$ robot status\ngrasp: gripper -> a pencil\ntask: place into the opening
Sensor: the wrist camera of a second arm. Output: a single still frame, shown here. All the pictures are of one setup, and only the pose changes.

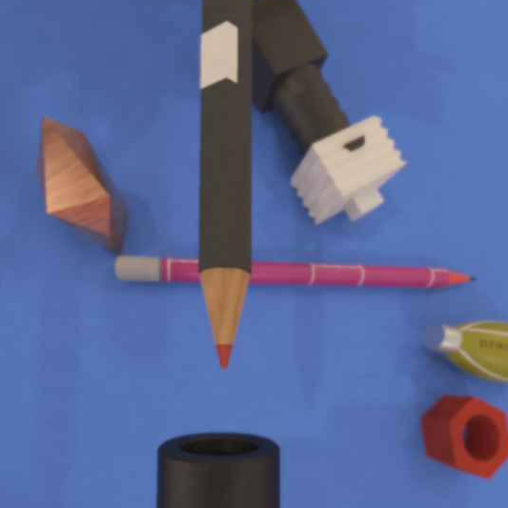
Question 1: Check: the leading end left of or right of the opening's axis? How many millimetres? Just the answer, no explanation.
Right, 0.6 mm
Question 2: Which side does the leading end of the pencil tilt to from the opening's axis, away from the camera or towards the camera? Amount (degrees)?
0°
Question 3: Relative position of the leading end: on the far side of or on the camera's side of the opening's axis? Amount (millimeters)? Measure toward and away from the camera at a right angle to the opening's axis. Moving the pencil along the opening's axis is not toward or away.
Far side, 0.8 mm
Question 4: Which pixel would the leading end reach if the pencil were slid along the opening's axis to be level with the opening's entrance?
(223, 442)

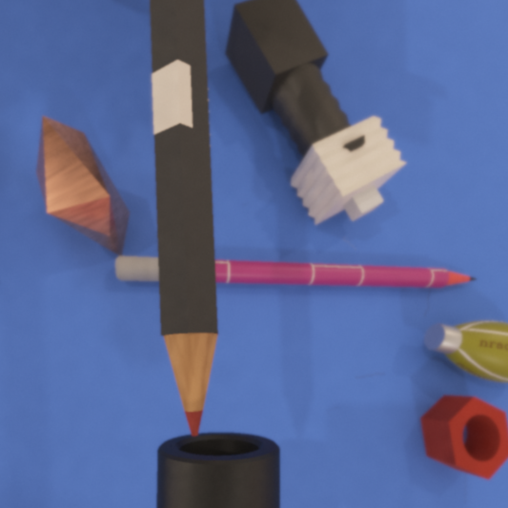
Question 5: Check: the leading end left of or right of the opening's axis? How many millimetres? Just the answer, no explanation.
Left, 3.8 mm
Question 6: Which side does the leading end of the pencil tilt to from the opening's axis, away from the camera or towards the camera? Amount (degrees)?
Away, 1°
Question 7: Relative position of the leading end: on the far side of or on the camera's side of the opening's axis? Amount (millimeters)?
Camera's side, 1.0 mm
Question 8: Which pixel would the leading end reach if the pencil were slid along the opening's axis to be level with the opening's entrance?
(194, 445)

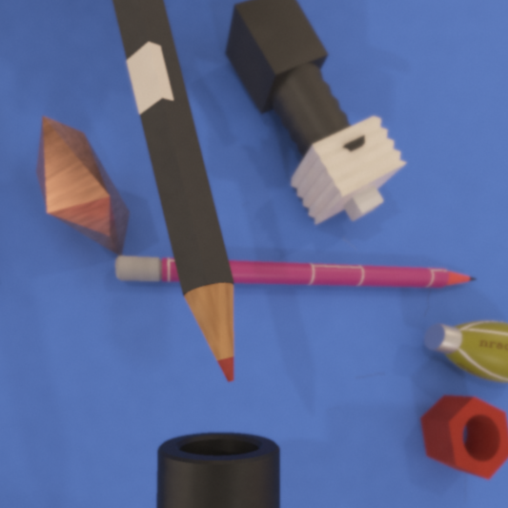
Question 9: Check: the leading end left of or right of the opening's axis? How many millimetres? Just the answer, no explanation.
Right, 1.7 mm
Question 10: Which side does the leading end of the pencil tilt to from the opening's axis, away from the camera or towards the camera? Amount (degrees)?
0°
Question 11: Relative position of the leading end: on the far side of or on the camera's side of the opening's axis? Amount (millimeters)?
Far side, 1.4 mm
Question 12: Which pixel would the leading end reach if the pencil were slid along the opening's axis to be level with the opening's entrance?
(230, 441)

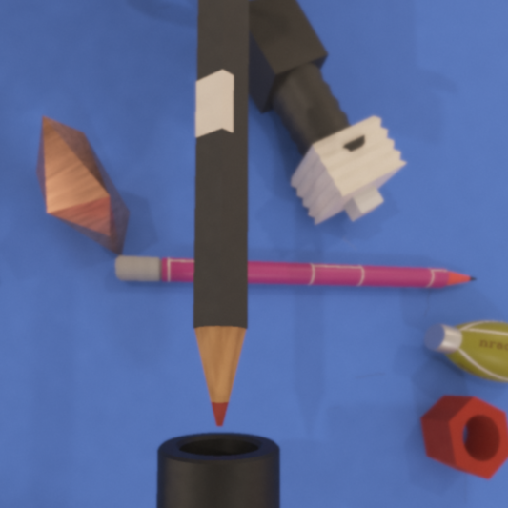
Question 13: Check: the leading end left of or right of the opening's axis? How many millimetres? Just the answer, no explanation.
0.0 mm
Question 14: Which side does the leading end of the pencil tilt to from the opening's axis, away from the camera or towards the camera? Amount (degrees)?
0°
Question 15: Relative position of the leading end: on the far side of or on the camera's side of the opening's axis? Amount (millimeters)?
0.0 mm
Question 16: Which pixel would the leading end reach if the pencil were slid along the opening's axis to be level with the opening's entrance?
(219, 443)

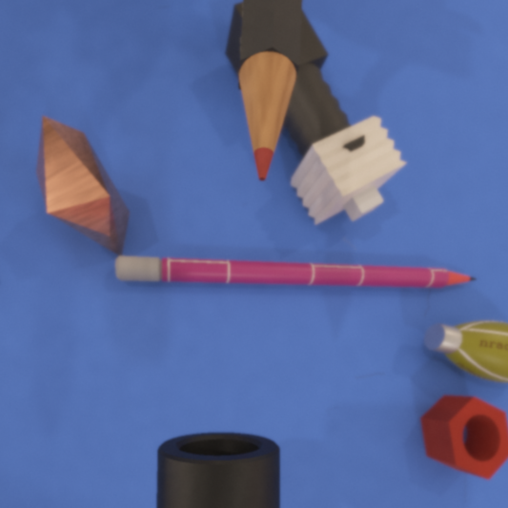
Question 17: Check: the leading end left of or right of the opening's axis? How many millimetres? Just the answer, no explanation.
Right, 6.2 mm
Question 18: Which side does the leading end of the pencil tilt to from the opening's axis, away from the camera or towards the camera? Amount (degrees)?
Away, 2°
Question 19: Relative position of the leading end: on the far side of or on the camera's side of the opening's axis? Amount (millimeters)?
Camera's side, 6.4 mm
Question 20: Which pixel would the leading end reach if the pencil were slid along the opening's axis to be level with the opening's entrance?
(262, 455)

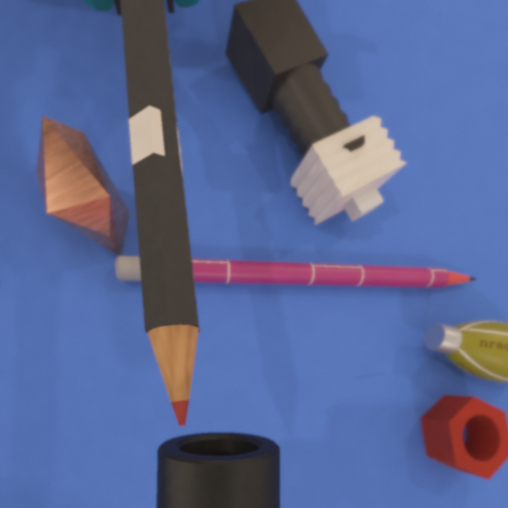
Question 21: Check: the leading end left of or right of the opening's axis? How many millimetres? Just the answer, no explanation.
Left, 5.8 mm
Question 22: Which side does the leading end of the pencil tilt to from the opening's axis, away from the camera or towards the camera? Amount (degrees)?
Towards, 8°
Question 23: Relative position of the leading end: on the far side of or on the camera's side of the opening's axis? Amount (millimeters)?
Far side, 0.7 mm
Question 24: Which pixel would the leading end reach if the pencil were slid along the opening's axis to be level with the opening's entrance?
(182, 443)

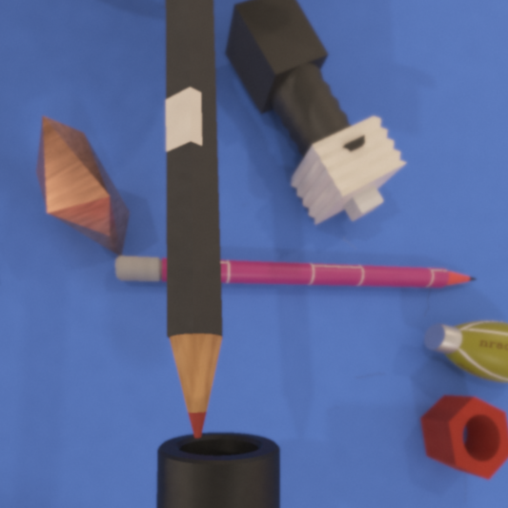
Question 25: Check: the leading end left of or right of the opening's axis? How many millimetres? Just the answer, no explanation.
Left, 3.3 mm
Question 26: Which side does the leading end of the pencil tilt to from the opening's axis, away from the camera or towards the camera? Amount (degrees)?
Towards, 4°
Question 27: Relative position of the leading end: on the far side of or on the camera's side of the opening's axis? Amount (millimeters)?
Camera's side, 1.2 mm
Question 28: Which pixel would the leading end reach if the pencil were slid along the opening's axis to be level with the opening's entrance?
(197, 446)

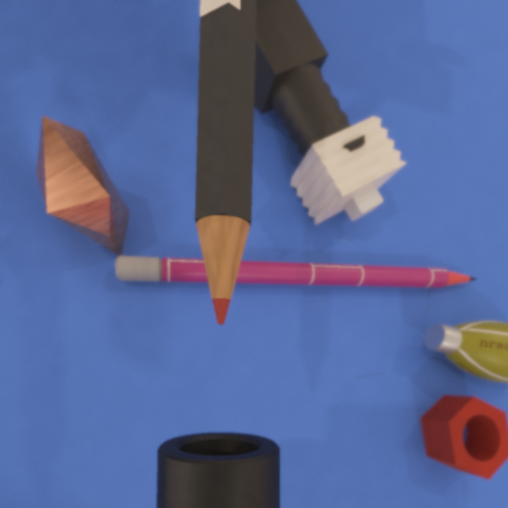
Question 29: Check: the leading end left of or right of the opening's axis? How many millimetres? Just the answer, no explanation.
0.0 mm
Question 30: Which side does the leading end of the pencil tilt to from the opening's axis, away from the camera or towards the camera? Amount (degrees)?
Away, 3°
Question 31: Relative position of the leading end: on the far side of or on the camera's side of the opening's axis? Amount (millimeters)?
Camera's side, 1.9 mm
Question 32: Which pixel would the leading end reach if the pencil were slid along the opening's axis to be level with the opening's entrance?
(219, 446)
